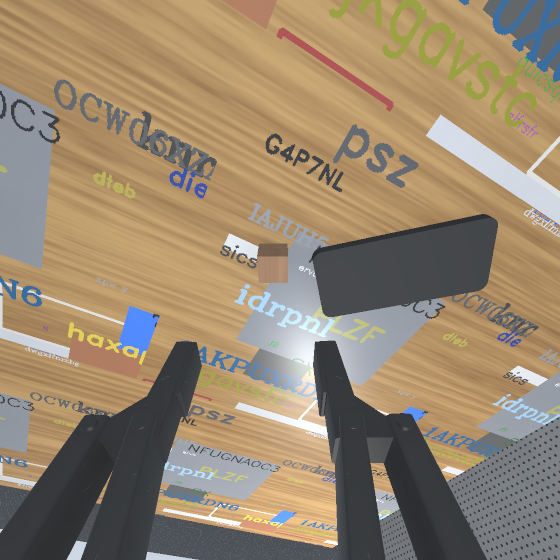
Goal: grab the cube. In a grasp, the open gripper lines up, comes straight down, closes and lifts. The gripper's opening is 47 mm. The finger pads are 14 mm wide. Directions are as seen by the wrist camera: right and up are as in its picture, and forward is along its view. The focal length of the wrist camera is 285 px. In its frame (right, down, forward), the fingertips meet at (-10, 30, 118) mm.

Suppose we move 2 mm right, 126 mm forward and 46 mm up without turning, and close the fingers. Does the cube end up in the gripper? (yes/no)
yes
